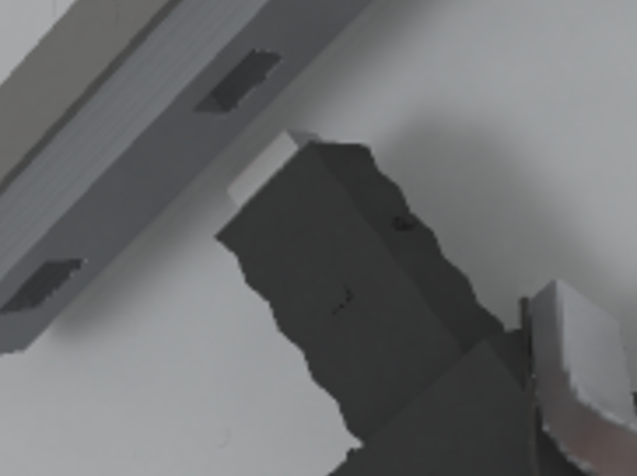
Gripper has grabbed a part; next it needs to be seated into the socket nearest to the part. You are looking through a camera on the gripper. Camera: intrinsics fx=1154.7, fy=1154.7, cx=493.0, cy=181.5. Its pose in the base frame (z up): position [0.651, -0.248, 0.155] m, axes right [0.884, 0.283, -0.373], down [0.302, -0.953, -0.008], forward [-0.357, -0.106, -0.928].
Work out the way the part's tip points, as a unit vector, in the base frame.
[-0.85, 0.53, -0.01]
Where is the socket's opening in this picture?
(239, 84)
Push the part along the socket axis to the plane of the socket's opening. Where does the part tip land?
(225, 95)
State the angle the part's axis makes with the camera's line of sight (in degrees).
68°
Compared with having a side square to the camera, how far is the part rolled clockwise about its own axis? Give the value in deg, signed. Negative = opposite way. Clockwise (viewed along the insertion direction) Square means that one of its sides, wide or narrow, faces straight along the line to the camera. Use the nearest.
-26
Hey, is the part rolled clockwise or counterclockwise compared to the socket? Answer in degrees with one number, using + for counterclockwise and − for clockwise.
1
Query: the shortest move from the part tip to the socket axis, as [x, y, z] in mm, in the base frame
[1.3, 2.0, -0.8]
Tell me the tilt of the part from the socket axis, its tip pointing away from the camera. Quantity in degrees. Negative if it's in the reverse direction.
1
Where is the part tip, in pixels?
(271, 159)
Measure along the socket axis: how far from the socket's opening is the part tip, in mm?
11.9 mm
